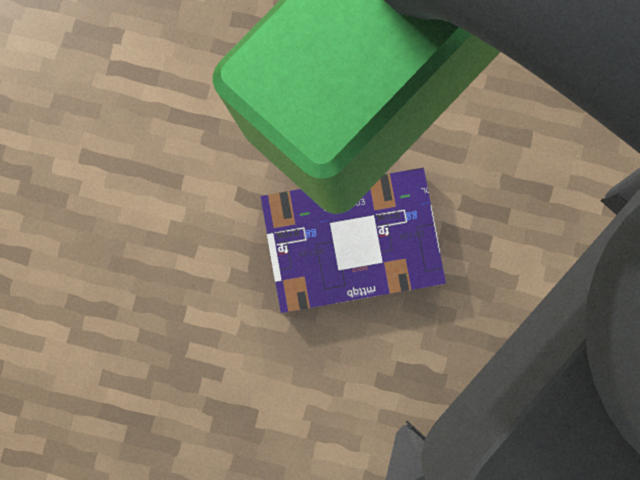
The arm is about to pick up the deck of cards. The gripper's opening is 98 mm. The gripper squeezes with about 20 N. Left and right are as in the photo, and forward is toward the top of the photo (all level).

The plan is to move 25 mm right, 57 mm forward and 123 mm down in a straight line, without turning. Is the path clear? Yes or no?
Yes
